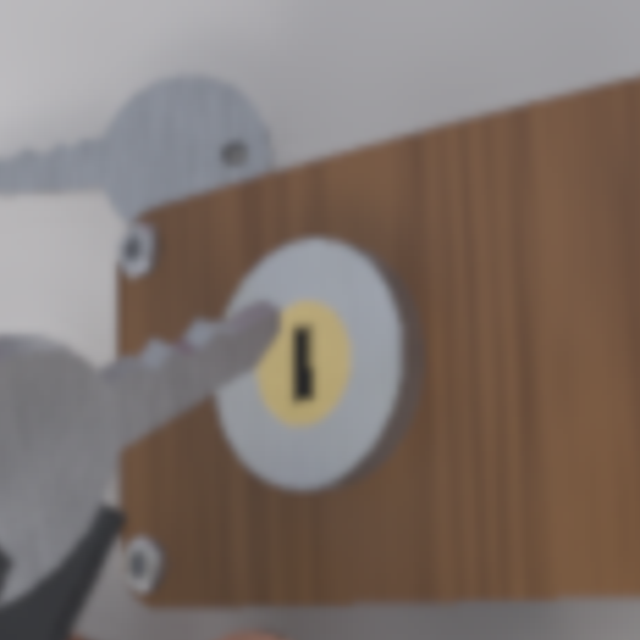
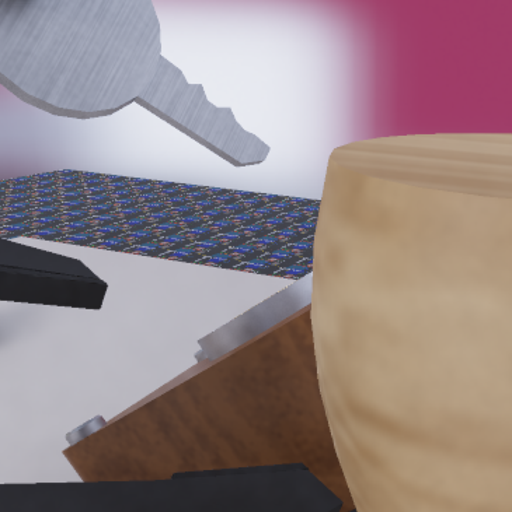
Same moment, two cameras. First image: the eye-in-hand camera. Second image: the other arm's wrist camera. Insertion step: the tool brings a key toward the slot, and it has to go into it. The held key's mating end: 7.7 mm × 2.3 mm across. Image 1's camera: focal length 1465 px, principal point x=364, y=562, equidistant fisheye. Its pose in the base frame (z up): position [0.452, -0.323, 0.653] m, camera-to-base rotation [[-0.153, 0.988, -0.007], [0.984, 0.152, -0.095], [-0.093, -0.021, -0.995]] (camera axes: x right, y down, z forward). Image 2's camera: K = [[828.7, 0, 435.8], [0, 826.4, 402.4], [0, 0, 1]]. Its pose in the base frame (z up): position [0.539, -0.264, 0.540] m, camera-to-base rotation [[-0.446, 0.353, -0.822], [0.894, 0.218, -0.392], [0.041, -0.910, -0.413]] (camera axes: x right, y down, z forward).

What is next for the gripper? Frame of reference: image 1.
Swing the key's rear end 32° up in the image and 7° toward the camera, pivoting on its tip. Turn it 35° counterclockwise, as seen from its rear end. Shift the key 4 mm down in the image and 13 mm away from the camera. Then push it straight in.
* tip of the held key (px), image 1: x=273, y=314
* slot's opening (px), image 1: x=302, y=363
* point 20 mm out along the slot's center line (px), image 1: x=168, y=343
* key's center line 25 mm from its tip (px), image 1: x=57, y=439
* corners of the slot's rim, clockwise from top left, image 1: x=291, y=327, x=312, y=323, x=314, y=400, x=293, y=403
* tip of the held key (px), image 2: x=265, y=155
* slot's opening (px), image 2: x=266, y=298
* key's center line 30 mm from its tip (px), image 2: x=80, y=33
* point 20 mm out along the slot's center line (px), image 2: x=199, y=193
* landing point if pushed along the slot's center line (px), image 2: x=329, y=261
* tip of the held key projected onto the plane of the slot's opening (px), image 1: x=399, y=338
